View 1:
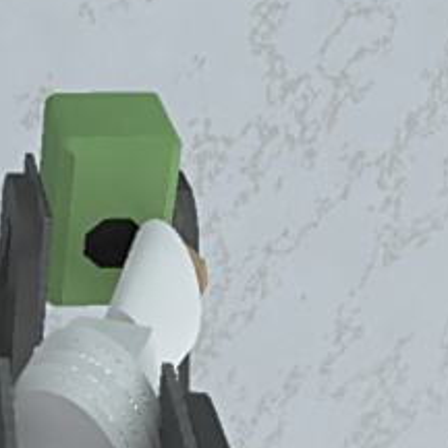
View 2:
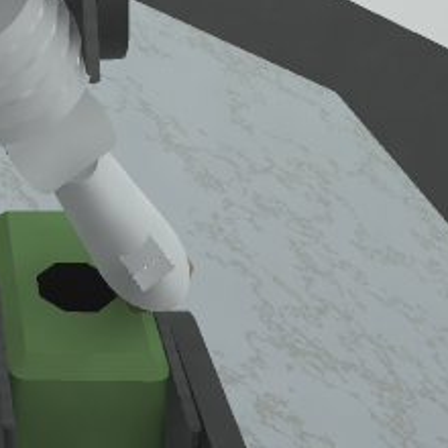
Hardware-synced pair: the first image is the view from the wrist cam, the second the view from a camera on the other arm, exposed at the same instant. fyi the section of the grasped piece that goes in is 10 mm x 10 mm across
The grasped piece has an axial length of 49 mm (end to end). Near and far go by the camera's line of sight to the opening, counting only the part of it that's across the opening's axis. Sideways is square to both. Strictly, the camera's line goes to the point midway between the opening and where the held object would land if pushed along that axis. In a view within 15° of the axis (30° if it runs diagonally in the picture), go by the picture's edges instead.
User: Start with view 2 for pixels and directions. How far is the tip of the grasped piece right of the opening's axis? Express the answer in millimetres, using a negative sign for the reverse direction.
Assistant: 11
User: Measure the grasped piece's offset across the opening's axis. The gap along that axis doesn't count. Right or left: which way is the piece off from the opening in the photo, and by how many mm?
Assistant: Right, 11 mm
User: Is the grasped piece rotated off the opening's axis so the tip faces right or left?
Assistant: right
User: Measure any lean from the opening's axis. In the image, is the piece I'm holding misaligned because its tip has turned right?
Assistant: Yes
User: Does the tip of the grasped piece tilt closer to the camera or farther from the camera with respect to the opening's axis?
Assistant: farther
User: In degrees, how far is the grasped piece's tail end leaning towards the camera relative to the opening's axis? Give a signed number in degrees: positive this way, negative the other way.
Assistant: 9
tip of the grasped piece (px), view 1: x=178, y=266
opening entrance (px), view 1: x=114, y=243
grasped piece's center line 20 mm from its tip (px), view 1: x=137, y=341
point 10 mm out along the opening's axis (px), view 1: x=128, y=283
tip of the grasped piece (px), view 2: x=157, y=282
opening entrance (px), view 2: x=76, y=286
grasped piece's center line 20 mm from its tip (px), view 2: x=81, y=172
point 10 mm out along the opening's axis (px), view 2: x=79, y=222
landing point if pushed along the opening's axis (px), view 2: x=156, y=301
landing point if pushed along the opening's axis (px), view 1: x=173, y=255
